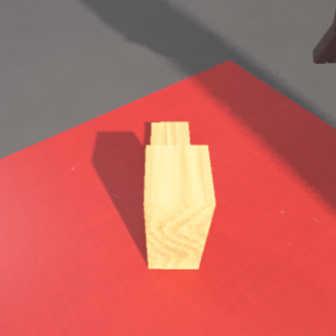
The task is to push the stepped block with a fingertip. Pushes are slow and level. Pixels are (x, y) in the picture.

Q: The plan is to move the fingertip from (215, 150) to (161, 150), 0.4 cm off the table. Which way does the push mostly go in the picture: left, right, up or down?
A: left

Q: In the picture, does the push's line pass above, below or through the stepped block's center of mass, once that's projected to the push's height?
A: Above it

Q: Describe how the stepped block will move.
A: It slides, and turns counterclockwise by about 25° (seen from above).
